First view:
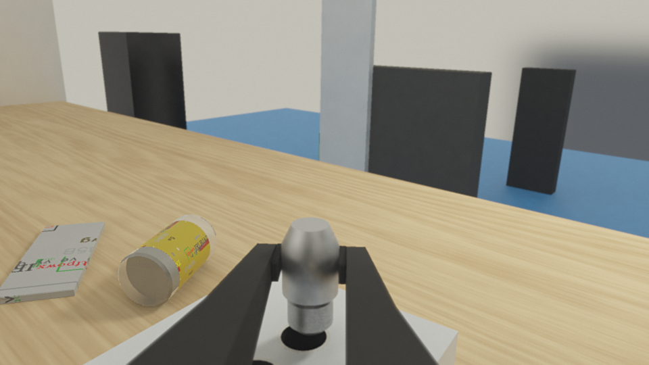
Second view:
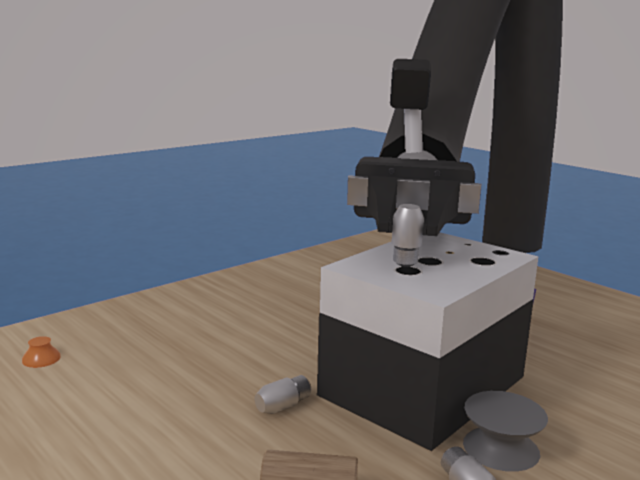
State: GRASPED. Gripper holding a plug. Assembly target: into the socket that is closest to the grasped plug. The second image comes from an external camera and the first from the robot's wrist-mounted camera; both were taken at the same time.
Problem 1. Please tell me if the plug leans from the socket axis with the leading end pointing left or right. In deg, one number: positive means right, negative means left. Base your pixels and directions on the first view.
1
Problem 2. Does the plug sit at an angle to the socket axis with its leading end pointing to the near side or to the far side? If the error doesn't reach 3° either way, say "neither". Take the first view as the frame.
neither
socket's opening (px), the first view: (303, 336)
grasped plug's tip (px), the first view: (310, 325)
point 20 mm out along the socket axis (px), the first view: (304, 286)
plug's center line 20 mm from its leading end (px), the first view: (310, 274)
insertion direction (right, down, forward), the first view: [-0.02, 0.96, 0.29]
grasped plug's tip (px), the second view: (405, 263)
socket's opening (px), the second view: (408, 270)
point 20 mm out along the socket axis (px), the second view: (410, 241)
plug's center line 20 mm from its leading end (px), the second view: (407, 234)
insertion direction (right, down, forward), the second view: [-0.02, 0.95, 0.31]
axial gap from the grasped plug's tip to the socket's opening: 4.6 mm
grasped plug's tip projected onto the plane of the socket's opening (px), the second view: (404, 270)
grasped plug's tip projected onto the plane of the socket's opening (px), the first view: (310, 336)
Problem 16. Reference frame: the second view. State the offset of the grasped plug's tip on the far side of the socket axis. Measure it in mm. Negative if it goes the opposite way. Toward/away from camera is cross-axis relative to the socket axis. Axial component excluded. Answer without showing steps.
0.1
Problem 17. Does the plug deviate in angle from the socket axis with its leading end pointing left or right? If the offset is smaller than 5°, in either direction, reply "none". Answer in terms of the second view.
none
